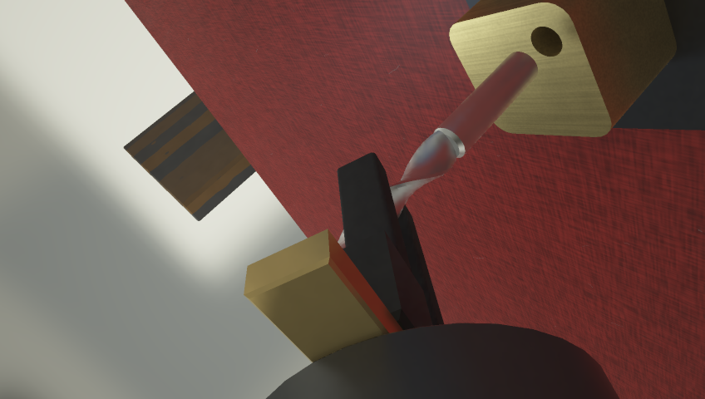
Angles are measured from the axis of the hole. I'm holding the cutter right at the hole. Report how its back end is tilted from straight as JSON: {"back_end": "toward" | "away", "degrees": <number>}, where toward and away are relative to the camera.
{"back_end": "toward", "degrees": 5.1}
